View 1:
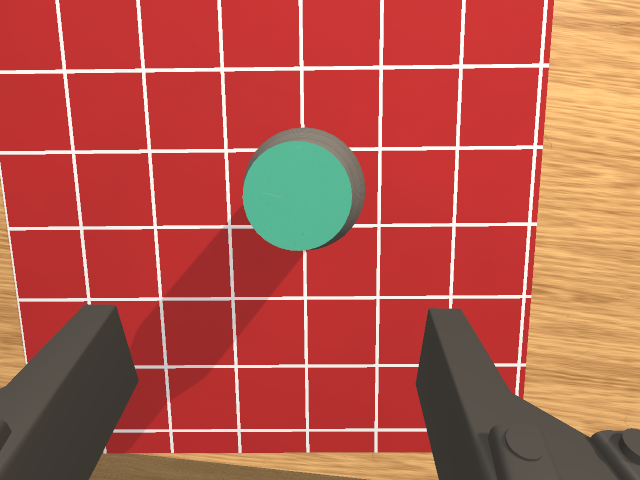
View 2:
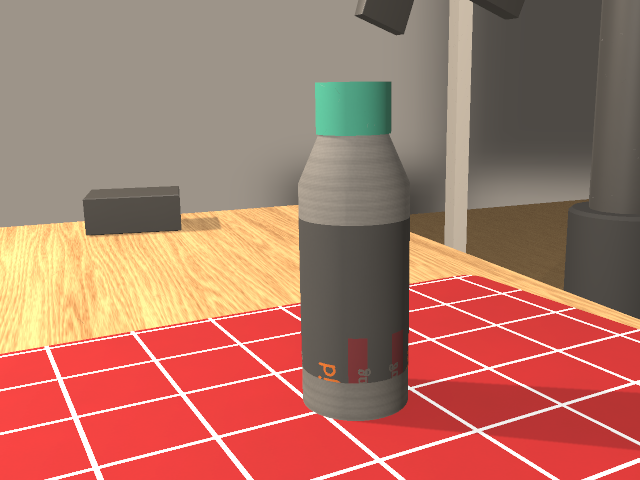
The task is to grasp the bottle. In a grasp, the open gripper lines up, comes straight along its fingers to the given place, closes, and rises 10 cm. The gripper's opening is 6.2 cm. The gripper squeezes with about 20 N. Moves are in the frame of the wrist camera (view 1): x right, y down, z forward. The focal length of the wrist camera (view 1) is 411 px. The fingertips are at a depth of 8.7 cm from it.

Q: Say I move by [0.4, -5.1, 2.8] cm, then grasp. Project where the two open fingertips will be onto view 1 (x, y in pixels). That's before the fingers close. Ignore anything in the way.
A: [188, 136] and [410, 138]

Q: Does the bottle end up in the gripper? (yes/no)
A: yes

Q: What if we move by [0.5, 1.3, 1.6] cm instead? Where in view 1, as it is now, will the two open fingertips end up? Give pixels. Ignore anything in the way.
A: [180, 381] and [427, 384]

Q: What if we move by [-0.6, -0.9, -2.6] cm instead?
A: [5, 328] and [425, 332]

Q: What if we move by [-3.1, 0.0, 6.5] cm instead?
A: [125, 300] and [292, 302]

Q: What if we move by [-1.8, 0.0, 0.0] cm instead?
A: [41, 345] and [334, 349]
